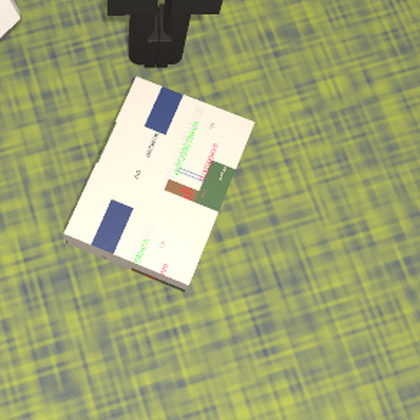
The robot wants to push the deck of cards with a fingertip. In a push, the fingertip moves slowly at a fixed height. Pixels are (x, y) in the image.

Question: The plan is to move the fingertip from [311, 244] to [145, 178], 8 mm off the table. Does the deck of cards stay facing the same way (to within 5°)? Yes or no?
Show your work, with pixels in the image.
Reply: In the image, it goes mostly left.
The center of mass is at [159, 183].
The push's line passes through the center of mass.
Pushing left, through the center of mass, slides it with almost no turn.
Answer: Yes
